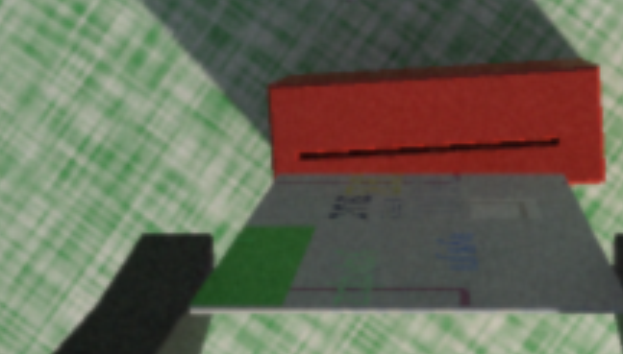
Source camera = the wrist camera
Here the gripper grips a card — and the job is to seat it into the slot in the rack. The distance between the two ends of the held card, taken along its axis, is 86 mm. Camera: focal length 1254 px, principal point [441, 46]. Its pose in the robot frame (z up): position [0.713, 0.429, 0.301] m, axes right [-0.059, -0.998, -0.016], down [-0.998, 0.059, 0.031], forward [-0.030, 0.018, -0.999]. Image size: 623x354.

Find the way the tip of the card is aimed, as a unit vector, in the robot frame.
[0.06, 0.01, -1.00]
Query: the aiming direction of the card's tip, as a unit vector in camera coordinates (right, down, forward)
[0.00, -0.09, 1.00]
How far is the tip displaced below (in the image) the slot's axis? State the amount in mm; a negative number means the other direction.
2.4
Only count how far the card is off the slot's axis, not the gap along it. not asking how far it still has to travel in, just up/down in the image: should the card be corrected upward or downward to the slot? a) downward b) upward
b
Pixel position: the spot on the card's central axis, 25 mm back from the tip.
[419, 203]
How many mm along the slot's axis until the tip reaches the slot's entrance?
Can't tell exactly from nearly end-on: probably 2 to 29 mm. A side view would settle it.
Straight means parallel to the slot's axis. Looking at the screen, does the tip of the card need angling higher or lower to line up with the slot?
Lower
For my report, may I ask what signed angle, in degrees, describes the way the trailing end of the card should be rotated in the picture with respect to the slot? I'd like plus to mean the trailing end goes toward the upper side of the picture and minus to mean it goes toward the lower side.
+3.3°
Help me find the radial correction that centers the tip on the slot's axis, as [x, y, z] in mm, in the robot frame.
[2.3, -0.7, 0.0]
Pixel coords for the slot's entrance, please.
[427, 149]
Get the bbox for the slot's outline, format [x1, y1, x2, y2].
[302, 138, 553, 159]
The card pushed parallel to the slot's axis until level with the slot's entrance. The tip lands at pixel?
[425, 160]
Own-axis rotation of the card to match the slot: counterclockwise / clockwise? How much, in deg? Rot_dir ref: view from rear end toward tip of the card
3.4° counterclockwise
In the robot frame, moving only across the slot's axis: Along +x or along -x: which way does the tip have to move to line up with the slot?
+x
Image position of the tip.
[421, 175]
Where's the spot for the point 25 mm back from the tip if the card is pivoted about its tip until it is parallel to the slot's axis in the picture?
[416, 195]
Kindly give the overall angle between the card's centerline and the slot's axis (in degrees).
3.4
